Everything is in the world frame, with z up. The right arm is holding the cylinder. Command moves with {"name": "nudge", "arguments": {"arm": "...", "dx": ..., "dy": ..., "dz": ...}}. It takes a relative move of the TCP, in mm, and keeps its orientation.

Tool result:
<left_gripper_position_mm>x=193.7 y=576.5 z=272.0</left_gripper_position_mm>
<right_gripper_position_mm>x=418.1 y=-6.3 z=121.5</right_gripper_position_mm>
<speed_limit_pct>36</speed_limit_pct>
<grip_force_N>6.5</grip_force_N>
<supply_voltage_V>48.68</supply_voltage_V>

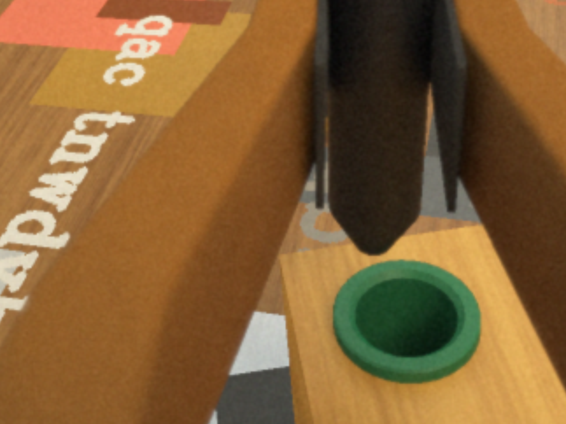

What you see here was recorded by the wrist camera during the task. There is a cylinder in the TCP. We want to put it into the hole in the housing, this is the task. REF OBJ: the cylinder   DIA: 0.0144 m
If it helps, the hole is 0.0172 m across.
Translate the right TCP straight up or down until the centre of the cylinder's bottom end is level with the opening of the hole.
{"name": "nudge", "arguments": {"arm": "right", "dx": 0.0, "dy": 0.0, "dz": -15.9}}
